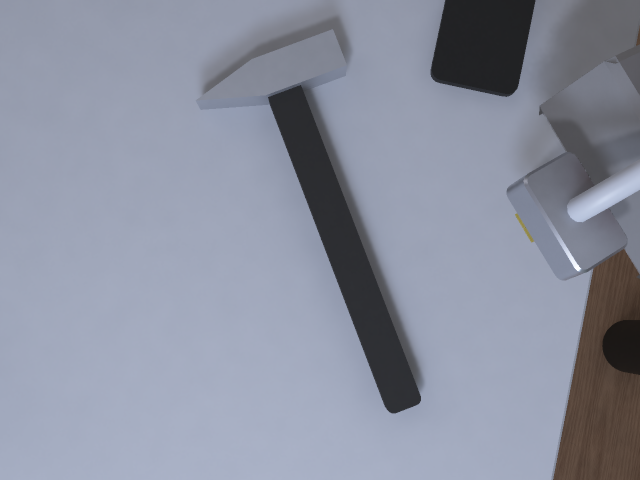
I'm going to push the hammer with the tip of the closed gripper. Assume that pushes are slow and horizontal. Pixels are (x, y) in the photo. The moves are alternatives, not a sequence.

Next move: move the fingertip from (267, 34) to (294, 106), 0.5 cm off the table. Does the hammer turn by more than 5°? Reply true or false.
false

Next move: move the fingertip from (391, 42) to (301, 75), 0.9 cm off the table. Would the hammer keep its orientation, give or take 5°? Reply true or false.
false

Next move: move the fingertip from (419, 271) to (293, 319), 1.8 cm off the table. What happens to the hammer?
It slides, and turns clockwise by about 25° (seen from above).
